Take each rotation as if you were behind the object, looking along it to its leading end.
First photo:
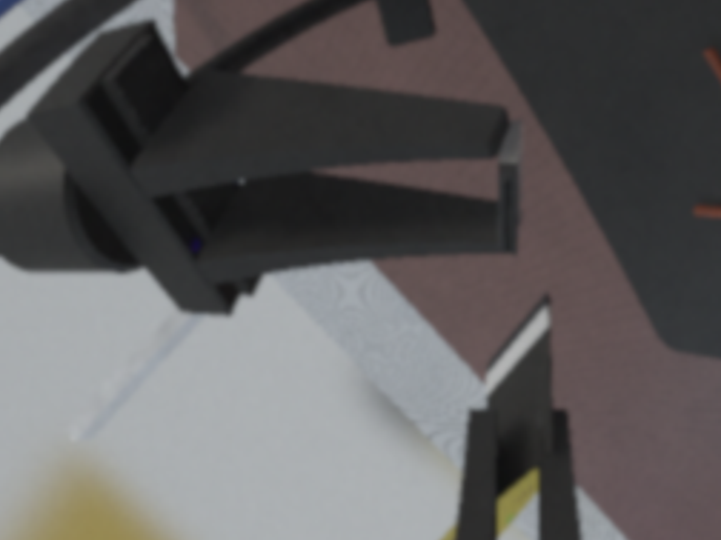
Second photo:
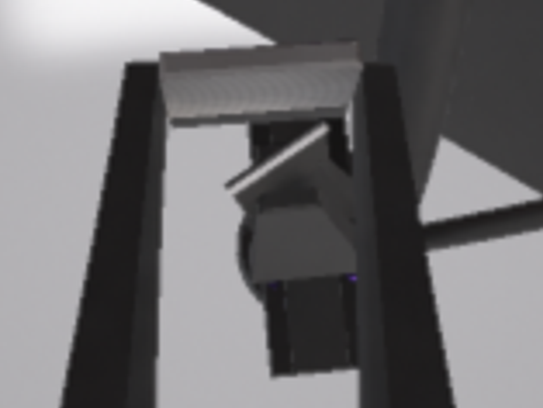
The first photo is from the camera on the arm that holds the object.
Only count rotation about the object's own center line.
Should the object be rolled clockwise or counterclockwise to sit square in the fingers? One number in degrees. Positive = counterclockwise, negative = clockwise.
29
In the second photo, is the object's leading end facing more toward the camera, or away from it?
Toward
